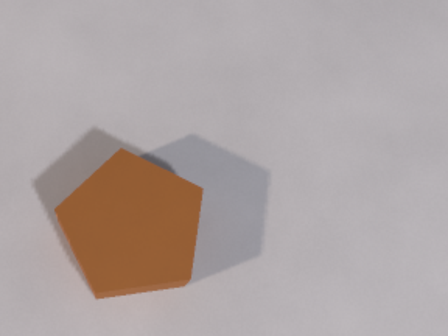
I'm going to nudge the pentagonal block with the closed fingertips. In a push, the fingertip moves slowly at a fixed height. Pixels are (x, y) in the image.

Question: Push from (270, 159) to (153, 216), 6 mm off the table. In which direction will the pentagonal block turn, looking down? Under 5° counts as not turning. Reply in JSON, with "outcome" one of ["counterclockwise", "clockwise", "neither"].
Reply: {"outcome": "neither"}
